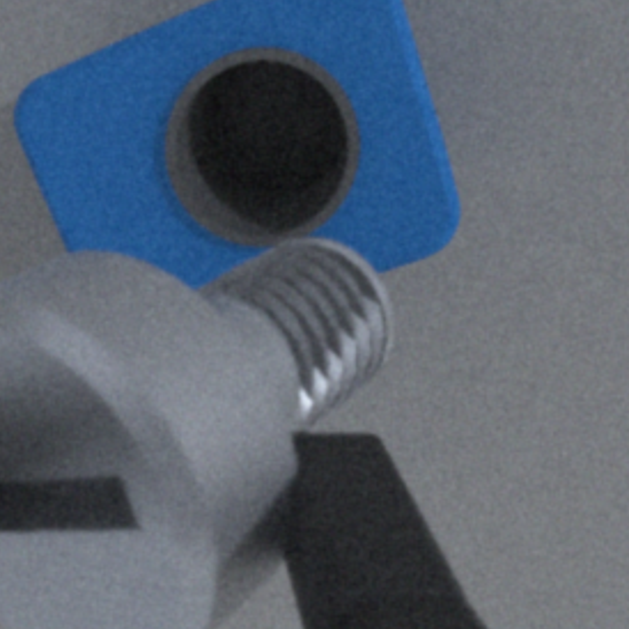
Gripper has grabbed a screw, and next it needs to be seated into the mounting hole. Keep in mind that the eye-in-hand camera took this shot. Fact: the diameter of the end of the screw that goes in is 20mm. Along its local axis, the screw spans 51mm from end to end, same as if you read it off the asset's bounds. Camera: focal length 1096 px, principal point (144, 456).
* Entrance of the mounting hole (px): (260, 151)
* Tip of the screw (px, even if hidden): (324, 313)
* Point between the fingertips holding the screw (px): (121, 479)
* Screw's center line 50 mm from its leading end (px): (35, 502)
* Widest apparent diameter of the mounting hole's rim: 176 px
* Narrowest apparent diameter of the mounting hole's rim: 171 px
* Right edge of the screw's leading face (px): (392, 333)
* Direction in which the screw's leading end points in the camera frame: [0.62, -0.42, 0.66]
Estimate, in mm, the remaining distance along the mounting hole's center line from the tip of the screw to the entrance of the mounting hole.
Hard to tell when looking along the axis: about 0 to 15 mm. A look from the side would help.
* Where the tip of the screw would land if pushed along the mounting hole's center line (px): (328, 285)
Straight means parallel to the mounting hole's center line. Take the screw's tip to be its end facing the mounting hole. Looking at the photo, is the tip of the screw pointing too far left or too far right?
It's pointing too far right.
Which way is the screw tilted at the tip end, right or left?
Right
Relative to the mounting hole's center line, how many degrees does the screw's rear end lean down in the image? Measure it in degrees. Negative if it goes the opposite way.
5.1
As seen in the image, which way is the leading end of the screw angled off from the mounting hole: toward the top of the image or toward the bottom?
top
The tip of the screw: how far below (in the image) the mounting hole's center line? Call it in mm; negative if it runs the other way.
17
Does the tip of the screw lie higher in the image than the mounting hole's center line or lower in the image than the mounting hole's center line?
Lower
